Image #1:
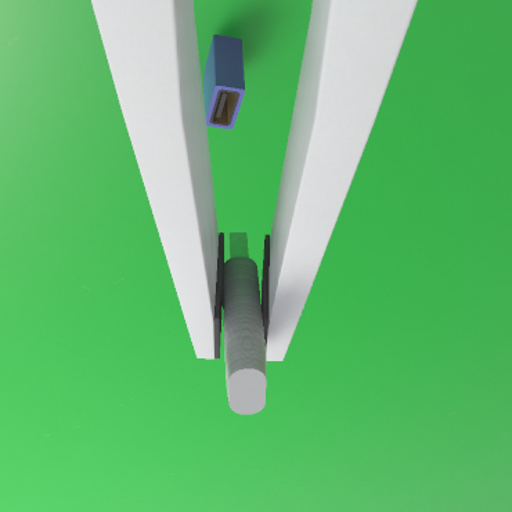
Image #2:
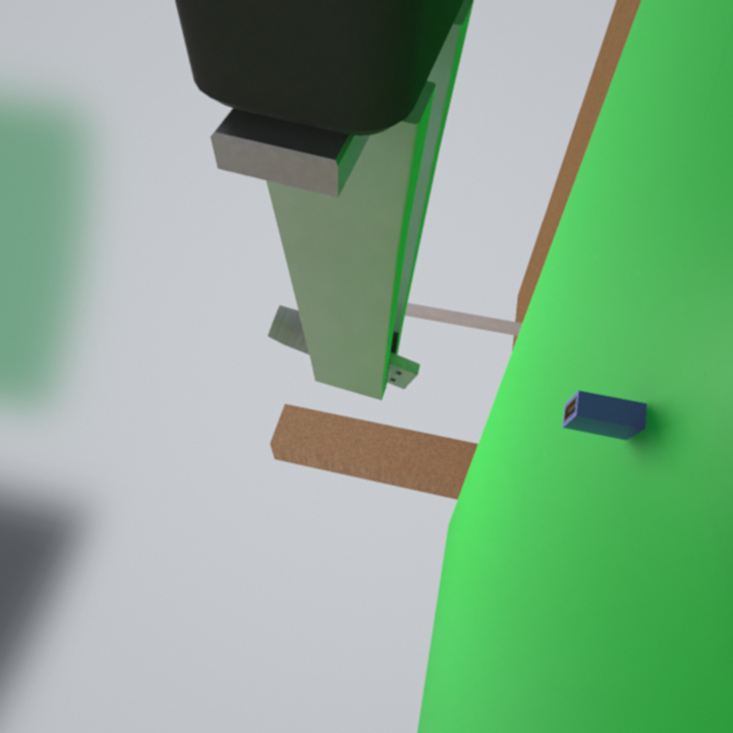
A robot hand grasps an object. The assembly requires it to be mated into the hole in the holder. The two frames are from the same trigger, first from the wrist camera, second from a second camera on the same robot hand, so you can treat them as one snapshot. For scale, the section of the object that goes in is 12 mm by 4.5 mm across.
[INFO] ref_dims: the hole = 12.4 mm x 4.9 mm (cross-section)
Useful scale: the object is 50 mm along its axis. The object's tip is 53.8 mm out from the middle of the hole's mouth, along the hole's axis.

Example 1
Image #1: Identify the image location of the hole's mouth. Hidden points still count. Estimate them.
[224, 108]
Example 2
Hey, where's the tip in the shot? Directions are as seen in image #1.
[237, 251]
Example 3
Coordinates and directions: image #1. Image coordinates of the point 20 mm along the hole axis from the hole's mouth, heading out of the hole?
[226, 160]
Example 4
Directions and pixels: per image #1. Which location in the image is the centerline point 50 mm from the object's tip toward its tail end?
[247, 391]
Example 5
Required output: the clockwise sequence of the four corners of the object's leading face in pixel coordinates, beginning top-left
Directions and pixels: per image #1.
[228, 232], [246, 231], [246, 270], [229, 270]
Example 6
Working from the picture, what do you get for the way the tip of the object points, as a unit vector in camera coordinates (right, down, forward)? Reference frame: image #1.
[-0.06, -0.64, 0.77]
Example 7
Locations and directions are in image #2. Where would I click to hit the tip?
[412, 377]
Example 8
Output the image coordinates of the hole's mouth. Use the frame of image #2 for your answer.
[570, 409]
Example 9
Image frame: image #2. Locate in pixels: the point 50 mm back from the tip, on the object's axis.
[274, 321]
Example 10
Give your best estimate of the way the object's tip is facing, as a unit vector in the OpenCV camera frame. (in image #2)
[0.92, 0.37, 0.16]
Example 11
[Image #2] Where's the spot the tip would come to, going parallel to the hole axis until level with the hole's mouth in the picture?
[573, 408]
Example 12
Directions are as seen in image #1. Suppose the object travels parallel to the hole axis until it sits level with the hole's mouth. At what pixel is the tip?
[229, 99]
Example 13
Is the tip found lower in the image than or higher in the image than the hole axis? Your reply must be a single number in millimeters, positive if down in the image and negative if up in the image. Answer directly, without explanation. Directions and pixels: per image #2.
-1
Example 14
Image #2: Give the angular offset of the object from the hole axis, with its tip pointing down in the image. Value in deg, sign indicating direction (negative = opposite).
10.7
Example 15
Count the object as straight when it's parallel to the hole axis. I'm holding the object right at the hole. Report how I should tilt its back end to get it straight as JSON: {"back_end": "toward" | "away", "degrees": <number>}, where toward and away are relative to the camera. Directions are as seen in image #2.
{"back_end": "away", "degrees": 16.8}
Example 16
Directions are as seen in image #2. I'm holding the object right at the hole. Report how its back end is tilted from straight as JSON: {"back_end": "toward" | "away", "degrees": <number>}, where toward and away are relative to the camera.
{"back_end": "toward", "degrees": 16.8}
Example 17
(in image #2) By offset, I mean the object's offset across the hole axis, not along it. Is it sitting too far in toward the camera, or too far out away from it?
Too far in toward the camera
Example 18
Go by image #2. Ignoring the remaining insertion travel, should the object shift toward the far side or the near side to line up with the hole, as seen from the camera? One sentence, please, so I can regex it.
It should shift toward the far side.
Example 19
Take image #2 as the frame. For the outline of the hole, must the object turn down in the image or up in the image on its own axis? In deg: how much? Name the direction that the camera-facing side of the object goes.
Down, 12.7°
